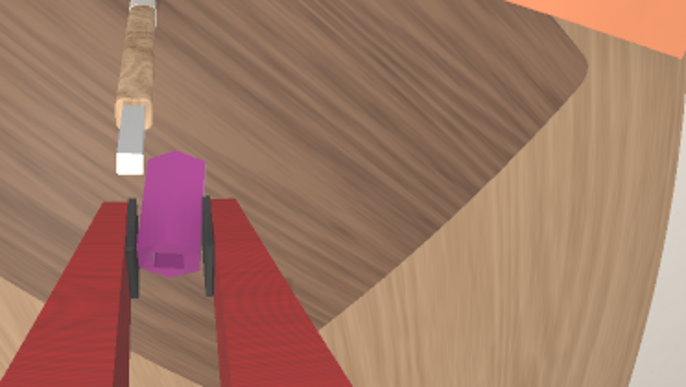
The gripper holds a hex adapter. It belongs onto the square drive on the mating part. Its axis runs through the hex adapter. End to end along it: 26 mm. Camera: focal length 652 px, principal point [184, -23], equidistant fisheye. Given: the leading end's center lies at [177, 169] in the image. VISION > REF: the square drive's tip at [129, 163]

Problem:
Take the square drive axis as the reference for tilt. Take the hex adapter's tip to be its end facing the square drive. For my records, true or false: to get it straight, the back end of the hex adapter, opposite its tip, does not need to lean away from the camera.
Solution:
True
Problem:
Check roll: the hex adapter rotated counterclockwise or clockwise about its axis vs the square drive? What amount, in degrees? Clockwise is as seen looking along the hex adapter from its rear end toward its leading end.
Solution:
Counterclockwise, 2 degrees
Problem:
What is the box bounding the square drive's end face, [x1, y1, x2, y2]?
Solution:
[116, 152, 142, 174]
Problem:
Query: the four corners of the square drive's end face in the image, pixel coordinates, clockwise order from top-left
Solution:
[116, 152], [142, 153], [142, 174], [117, 174]
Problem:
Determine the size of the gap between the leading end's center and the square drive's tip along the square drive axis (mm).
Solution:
2.6 mm
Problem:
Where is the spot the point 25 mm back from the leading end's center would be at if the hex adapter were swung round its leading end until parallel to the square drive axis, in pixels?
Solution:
[179, 232]
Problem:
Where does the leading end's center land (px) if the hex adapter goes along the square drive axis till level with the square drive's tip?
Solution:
[177, 163]
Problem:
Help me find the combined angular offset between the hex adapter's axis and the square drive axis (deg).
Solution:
20 degrees
